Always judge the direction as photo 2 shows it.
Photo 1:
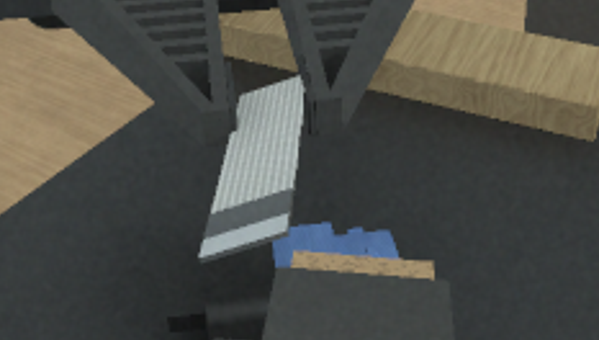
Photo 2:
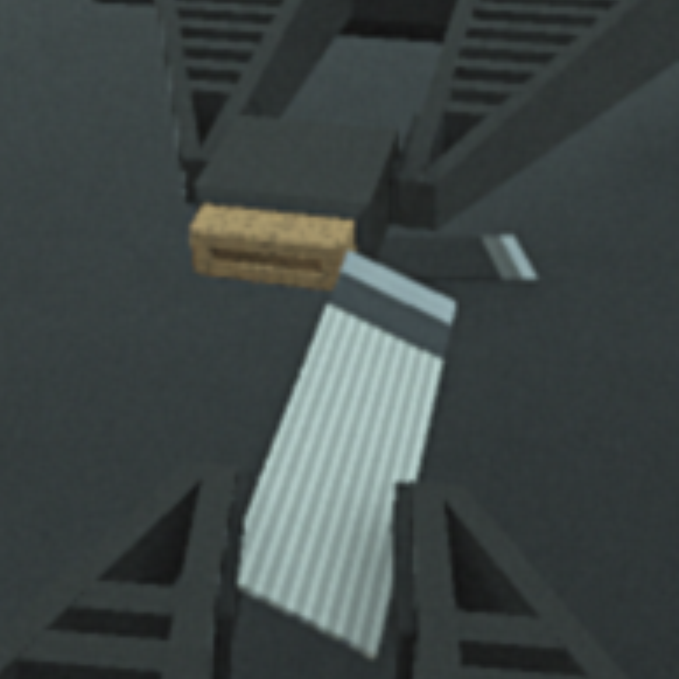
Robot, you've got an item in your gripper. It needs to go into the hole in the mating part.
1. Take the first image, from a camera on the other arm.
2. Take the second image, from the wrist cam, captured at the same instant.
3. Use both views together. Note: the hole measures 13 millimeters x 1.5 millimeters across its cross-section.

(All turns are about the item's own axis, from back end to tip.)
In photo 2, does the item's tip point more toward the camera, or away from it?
away

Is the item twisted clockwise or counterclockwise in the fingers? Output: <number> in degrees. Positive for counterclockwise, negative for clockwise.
-19

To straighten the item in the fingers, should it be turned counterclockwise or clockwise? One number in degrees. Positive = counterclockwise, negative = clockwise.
19
